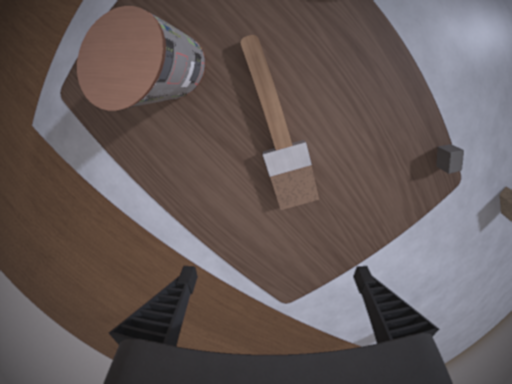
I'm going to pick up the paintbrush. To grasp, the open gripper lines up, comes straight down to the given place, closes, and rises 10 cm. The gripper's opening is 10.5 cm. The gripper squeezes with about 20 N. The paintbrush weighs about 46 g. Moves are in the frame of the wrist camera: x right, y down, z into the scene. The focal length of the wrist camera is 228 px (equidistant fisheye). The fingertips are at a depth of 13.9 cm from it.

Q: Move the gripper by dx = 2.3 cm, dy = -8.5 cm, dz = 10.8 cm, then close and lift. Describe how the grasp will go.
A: It's held firmly, and lifts cleanly.

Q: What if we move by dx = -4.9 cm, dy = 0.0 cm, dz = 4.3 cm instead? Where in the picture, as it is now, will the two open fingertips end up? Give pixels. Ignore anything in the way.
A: (156, 251) and (276, 257)

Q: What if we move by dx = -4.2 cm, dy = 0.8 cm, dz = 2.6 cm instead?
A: (156, 266) and (288, 273)
